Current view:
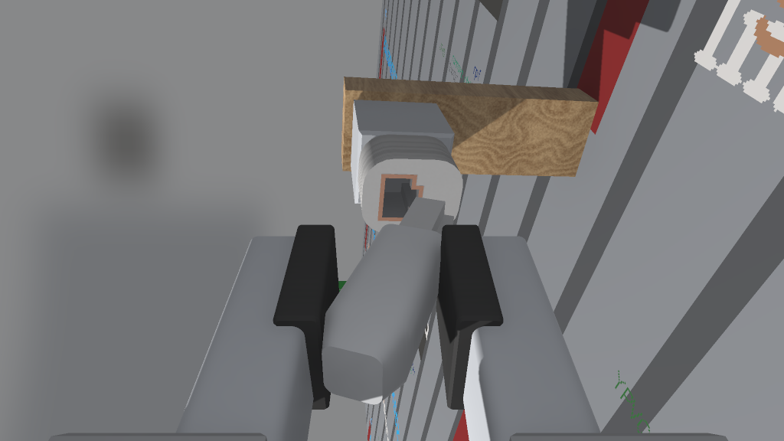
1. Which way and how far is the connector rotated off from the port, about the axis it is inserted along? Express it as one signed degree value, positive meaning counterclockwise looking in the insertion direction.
+4.0°
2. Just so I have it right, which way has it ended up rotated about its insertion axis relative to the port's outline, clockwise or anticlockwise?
Anticlockwise
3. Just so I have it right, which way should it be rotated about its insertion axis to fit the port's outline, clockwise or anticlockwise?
Clockwise
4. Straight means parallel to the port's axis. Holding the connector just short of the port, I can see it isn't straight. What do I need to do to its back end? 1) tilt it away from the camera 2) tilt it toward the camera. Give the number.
1
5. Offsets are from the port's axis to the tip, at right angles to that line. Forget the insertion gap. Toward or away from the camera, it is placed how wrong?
Too much toward the camera
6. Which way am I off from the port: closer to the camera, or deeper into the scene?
Closer to the camera.
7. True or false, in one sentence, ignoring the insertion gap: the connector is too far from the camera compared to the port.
False, it is not too far from the camera.
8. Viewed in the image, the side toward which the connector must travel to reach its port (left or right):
Left
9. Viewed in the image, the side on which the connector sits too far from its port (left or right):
Right
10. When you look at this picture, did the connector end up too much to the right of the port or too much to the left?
right
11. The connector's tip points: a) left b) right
b
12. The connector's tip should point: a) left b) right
a
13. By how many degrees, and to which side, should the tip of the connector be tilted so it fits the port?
21.9° to the left
